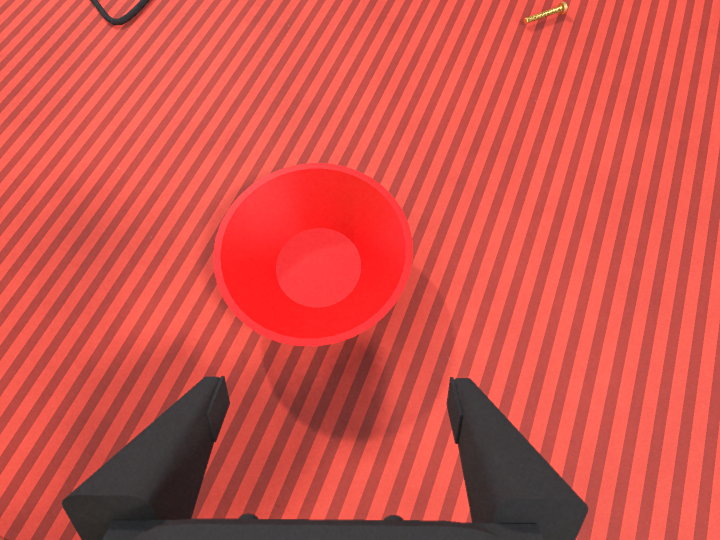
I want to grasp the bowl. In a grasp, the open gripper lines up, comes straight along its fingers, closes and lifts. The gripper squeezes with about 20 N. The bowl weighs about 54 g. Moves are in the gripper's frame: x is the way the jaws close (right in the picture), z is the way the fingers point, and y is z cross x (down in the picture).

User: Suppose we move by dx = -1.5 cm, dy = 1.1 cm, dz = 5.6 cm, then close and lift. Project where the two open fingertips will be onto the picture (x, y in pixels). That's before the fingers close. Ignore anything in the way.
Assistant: (231, 325) and (396, 325)

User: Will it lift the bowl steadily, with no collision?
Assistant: No.

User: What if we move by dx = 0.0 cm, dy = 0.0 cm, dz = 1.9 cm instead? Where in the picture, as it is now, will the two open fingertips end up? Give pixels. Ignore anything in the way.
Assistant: (240, 355) and (440, 356)

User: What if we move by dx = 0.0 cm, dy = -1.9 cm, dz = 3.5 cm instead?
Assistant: (244, 297) and (438, 297)
